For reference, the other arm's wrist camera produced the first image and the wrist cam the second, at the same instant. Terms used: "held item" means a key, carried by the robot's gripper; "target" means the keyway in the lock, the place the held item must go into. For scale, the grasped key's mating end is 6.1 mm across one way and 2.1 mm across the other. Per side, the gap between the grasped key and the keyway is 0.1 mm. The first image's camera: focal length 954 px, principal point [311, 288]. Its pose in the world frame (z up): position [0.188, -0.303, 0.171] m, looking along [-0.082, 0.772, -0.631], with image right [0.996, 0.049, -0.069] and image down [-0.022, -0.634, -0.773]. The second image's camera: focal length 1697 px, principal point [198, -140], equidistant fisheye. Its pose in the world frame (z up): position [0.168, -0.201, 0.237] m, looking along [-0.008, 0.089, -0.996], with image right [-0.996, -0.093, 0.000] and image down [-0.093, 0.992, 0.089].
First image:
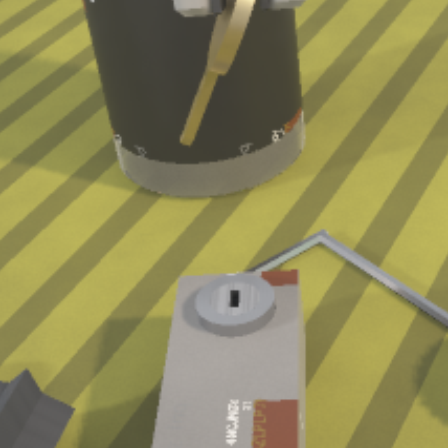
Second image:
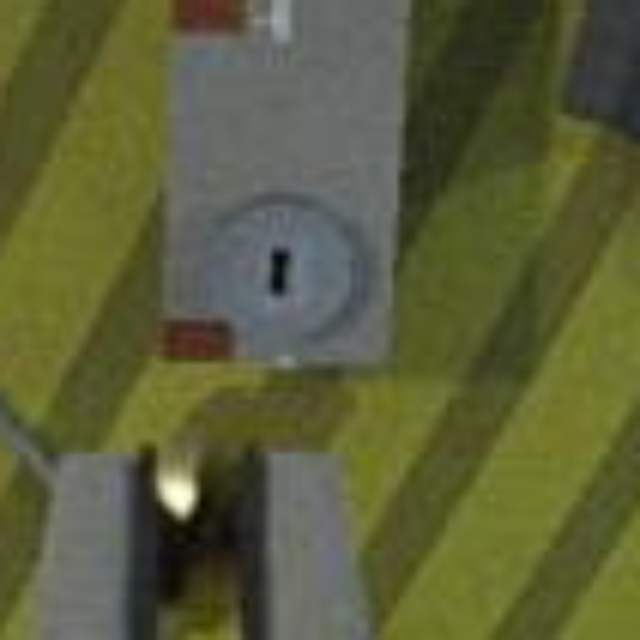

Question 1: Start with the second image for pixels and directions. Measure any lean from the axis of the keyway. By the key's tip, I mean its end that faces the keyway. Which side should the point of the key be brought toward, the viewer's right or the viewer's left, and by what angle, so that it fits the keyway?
The viewer's left, 25.4°
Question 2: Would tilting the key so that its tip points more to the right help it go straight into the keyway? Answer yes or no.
no
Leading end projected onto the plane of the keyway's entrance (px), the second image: [319, 270]
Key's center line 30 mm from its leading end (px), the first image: [232, 16]
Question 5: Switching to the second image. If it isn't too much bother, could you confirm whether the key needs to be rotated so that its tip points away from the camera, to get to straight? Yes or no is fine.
No
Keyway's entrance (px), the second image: [279, 271]
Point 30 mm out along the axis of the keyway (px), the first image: [218, 193]
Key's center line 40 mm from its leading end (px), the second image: [175, 549]
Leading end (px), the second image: [346, 401]
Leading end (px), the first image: [185, 142]
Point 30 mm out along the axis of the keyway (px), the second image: [291, 356]
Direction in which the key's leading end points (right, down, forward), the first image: [-0.38, 0.71, 0.60]
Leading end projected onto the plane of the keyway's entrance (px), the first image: [212, 300]
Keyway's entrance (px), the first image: [234, 298]
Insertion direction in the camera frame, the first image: [0.07, 0.77, 0.63]
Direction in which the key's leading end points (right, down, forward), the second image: [0.44, -0.04, 0.90]
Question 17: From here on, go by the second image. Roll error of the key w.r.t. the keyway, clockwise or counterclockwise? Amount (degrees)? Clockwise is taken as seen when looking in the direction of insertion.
Can't tell exactly from this view: probably between 10.0° clockwise and 21.0° counterclockwise. A closer look or another angle would help.
